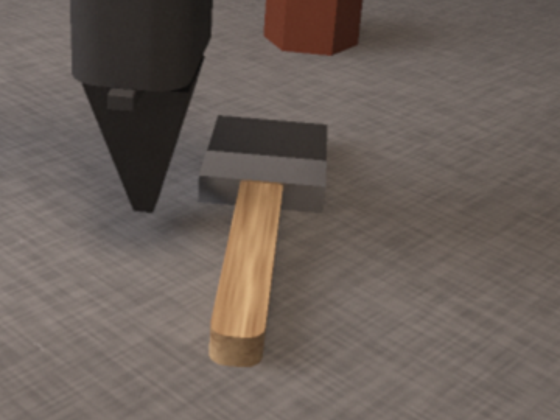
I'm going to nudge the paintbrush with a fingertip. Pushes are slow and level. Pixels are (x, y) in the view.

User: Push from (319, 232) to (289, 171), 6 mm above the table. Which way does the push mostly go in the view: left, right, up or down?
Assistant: up

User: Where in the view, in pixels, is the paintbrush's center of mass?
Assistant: (261, 194)

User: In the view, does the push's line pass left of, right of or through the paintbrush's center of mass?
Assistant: Right of it

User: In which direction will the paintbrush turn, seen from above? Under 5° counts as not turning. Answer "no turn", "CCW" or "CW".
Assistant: CCW
